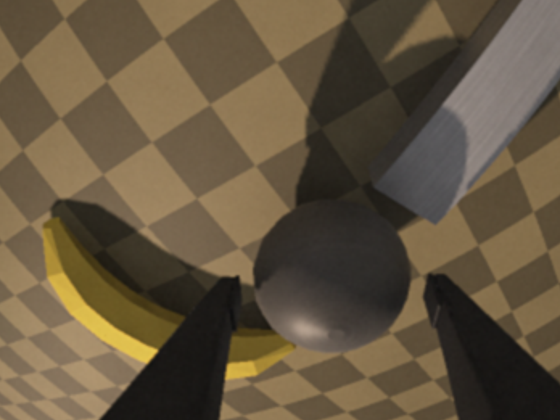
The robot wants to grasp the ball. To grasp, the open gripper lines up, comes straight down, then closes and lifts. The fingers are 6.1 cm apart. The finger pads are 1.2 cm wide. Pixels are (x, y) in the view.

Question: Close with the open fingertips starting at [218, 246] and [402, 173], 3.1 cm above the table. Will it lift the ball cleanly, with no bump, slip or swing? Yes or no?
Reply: No
